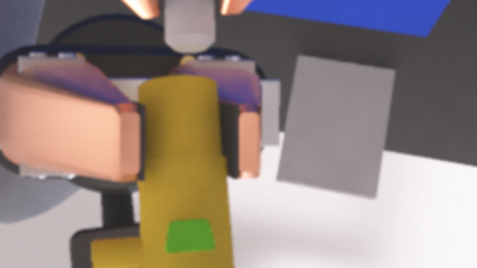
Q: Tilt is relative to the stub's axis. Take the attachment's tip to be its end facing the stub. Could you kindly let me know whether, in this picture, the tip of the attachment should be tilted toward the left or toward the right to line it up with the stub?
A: The tip should be tilted toward the right.
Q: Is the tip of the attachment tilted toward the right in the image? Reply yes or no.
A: no
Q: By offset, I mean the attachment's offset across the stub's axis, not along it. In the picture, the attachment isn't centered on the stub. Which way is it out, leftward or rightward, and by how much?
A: Leftward, 2.5 mm
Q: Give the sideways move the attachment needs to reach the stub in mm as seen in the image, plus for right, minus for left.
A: +2.5 mm
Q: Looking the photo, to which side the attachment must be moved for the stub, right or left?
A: Right
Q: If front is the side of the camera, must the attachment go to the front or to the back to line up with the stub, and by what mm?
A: To the front, 4.2 mm.
